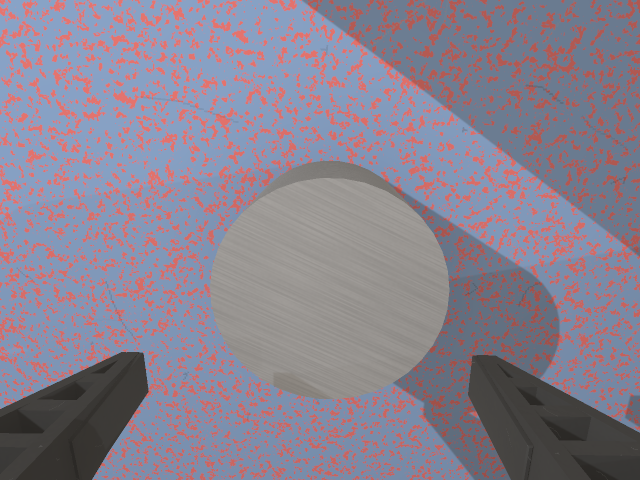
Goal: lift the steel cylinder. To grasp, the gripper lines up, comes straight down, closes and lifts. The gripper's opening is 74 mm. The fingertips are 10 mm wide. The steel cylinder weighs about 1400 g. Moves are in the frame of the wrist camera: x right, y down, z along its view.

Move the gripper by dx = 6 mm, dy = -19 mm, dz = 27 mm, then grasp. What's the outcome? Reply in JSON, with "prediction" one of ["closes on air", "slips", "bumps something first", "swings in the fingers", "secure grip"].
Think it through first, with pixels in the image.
Open fingertips: (205, 278) and (457, 279)
Their height above the table: 43 mm
Way in: clear.
The fingers overlap it by 6 mm from their tips.
Width at the pads: 66 mm
Once gripped, the pads press on it head-on.
Weight: about 1400 g
Center of mass: (328, 267), 3 mm horizontally from the middle of where it's gripped
The pads can hold that.
Answer: {"prediction": "secure grip"}

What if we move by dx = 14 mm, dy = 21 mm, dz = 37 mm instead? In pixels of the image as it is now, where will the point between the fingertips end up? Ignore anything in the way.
(353, 401)

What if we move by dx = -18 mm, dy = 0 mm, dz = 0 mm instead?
(228, 373)

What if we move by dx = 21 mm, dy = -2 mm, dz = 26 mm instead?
(380, 336)

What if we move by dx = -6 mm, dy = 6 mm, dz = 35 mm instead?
(291, 357)

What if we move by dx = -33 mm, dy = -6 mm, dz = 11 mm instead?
(178, 335)

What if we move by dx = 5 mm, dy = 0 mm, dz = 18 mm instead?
(327, 352)
